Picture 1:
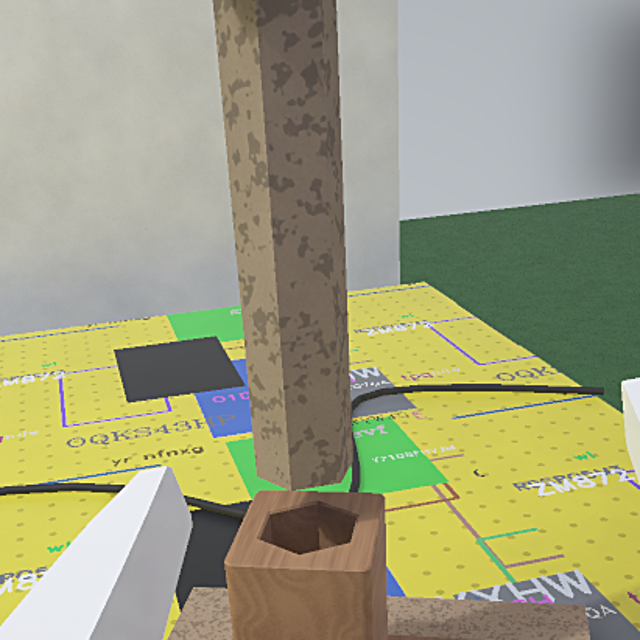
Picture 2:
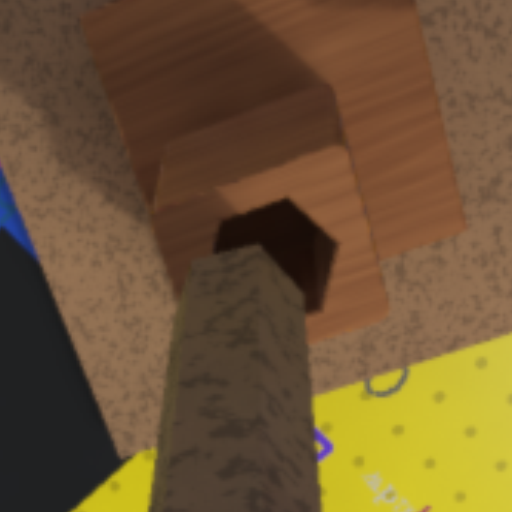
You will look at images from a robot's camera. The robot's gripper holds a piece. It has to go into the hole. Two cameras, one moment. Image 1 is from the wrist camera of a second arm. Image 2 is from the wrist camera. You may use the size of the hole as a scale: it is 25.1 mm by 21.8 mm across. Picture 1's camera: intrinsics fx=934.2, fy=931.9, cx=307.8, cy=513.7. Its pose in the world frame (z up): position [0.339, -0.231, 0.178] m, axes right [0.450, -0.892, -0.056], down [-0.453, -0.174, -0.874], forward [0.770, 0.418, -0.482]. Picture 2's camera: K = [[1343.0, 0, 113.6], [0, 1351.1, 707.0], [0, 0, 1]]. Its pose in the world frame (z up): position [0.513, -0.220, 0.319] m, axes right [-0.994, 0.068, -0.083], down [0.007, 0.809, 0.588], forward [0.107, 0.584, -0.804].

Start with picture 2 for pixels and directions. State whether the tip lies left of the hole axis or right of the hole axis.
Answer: left
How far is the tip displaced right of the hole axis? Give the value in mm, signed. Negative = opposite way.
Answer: -6.2
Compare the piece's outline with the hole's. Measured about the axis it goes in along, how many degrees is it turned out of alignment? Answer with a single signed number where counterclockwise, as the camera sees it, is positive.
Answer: -6 degrees
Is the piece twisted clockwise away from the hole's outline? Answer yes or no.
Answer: Yes
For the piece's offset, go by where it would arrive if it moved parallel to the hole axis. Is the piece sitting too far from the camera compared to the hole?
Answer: Yes
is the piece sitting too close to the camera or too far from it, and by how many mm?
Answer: too far from the camera, 3.4 mm
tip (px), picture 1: (305, 468)
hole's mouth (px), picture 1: (308, 526)
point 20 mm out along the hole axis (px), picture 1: (304, 451)
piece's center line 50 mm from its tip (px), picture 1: (292, 260)
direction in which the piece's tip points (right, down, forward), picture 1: [0.06, 0.87, 0.48]
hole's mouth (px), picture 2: (271, 266)
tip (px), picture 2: (237, 308)
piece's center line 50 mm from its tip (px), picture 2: (234, 425)
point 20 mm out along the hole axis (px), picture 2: (272, 304)
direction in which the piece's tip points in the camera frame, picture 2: [0.08, -0.59, 0.80]
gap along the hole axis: 12.1 mm
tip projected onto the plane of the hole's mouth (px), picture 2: (237, 286)
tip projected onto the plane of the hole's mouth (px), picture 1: (308, 512)
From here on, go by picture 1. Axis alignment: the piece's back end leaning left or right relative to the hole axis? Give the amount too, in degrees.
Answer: 0°
